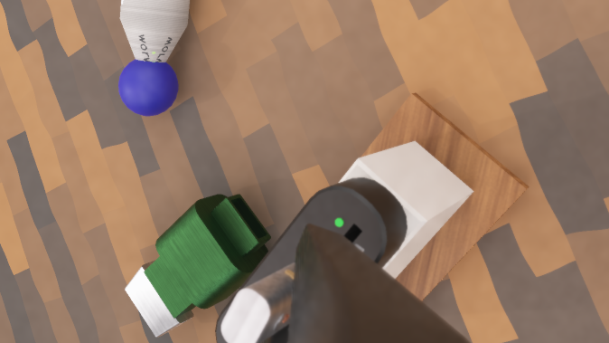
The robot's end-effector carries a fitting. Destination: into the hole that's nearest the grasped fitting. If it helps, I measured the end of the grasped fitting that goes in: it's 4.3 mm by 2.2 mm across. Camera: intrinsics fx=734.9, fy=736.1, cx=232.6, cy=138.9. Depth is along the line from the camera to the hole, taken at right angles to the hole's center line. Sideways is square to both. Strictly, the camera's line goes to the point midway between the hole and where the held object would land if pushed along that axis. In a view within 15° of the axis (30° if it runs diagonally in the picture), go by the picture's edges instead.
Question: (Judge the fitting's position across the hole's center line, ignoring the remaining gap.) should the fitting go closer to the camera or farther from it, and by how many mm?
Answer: farther from the camera, 3 mm
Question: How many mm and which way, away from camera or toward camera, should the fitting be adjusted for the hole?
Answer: 3 mm away from the camera.
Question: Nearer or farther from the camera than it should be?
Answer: nearer
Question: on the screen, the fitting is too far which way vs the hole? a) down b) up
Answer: a
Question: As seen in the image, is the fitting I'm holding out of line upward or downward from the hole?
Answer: downward
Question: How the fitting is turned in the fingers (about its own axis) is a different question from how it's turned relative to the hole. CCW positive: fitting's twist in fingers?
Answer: -6°
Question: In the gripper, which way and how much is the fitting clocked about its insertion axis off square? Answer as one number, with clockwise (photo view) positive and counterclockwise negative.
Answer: 6°
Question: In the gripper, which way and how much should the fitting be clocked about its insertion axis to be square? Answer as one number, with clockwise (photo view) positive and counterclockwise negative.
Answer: -6°
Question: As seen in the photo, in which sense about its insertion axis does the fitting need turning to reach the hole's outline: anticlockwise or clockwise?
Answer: clockwise
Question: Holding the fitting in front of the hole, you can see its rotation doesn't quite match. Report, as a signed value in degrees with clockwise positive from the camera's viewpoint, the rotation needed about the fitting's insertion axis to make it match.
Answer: +9 degrees
